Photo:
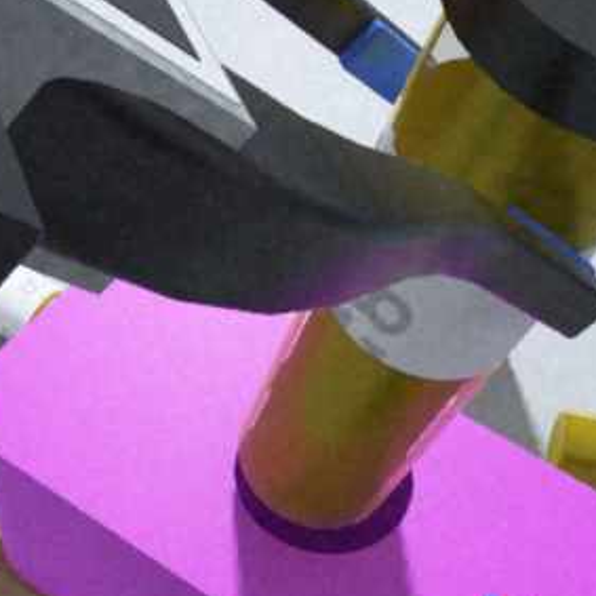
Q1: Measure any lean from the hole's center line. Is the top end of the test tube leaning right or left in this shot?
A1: Right.
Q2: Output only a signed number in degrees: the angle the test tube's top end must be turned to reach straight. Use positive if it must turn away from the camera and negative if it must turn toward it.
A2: 5
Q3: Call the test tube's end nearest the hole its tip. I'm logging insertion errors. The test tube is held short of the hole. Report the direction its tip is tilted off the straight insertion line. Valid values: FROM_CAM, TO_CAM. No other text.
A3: FROM_CAM
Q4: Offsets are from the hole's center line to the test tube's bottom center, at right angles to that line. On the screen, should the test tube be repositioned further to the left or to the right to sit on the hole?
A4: It should be repositioned further to the right.
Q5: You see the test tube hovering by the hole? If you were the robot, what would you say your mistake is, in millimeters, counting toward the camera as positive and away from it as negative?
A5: -1 mm
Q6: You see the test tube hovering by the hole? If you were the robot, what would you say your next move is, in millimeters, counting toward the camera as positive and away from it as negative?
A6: +1 mm
